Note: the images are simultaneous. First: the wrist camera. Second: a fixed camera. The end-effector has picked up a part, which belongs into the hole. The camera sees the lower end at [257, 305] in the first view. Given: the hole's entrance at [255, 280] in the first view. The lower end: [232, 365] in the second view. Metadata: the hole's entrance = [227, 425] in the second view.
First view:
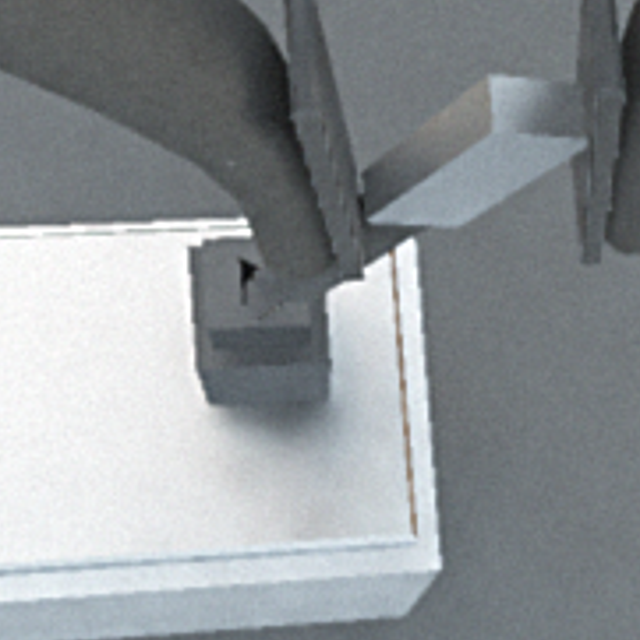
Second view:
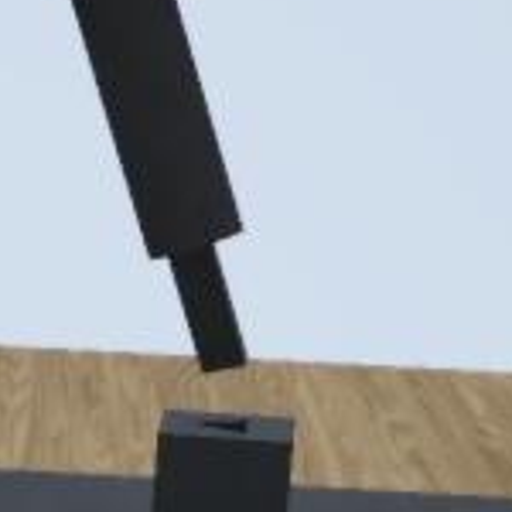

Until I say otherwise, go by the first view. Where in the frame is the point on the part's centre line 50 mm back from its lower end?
[475, 155]

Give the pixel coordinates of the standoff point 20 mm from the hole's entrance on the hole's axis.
[248, 230]

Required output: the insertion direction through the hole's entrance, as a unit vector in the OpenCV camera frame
[-0.16, 0.07, 0.99]

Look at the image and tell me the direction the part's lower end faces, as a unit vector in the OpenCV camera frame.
[-0.50, 0.10, 0.86]

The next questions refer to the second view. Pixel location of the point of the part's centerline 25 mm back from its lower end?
[139, 53]

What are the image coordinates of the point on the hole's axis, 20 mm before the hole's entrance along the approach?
[249, 163]

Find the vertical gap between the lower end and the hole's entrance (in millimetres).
4.1 mm

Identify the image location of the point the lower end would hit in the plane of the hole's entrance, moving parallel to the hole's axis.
[228, 416]

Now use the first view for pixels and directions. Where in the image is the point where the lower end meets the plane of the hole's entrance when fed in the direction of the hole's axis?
[258, 314]

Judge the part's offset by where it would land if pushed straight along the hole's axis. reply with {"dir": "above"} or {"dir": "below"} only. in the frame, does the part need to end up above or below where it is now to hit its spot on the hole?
{"dir": "above"}

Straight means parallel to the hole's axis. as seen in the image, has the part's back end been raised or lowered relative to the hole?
it's been raised.

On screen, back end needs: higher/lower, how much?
Lower, 2°

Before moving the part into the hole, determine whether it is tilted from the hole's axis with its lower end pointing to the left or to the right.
left
